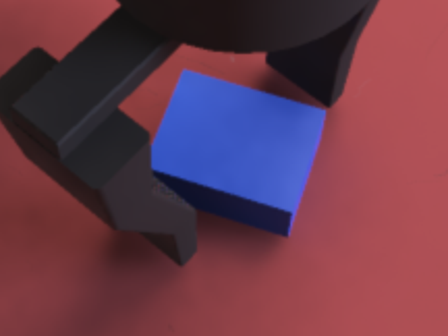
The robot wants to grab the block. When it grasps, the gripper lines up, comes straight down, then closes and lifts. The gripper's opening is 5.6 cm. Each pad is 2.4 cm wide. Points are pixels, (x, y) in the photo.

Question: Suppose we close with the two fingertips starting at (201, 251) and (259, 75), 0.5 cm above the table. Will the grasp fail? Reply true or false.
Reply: false
